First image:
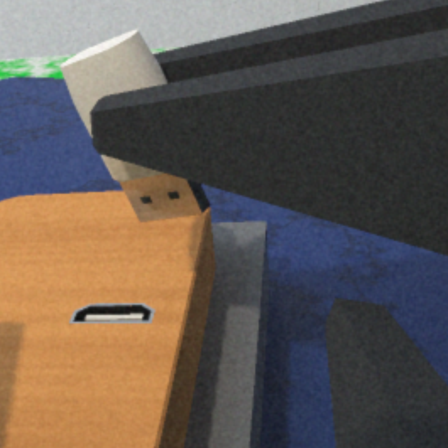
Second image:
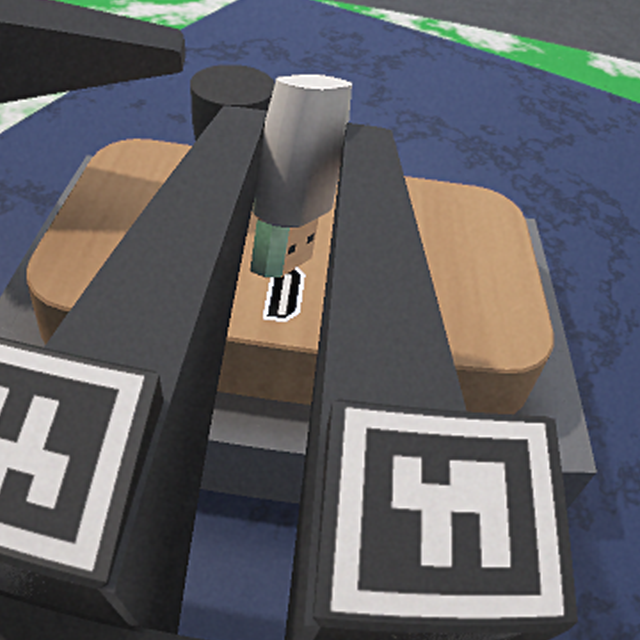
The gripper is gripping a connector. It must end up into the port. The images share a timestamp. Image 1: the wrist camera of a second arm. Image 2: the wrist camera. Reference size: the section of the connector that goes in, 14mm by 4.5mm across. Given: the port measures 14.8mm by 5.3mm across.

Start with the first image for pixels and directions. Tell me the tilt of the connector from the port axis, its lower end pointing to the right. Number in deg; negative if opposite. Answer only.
17

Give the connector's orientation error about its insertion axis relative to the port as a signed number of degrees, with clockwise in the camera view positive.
25°

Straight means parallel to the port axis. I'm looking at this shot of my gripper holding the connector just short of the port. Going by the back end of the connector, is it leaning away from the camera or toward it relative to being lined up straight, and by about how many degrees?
Away from the camera, 7°

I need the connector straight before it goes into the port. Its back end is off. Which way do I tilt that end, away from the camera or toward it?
Toward the camera.

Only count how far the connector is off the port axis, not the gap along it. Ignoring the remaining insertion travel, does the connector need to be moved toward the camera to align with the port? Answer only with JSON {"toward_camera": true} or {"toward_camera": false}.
{"toward_camera": false}

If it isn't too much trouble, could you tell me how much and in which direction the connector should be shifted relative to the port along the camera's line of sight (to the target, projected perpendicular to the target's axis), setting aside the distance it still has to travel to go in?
3.7 mm away from the camera

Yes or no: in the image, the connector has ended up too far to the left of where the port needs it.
No

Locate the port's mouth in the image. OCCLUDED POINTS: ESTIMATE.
(113, 313)

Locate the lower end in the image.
(177, 212)

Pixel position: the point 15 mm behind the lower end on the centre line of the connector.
(139, 133)

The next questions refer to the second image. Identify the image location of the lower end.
(285, 263)

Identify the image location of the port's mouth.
(285, 291)

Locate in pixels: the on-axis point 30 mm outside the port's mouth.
(299, 165)

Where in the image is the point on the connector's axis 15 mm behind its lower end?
(299, 174)

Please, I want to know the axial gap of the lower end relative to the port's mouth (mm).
21.0

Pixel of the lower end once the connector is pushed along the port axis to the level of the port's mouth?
(276, 348)

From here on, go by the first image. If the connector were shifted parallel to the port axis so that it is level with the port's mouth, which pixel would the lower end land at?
(189, 312)

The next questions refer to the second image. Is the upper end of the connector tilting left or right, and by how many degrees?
Right, 3 degrees

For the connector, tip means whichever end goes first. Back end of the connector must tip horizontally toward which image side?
Left
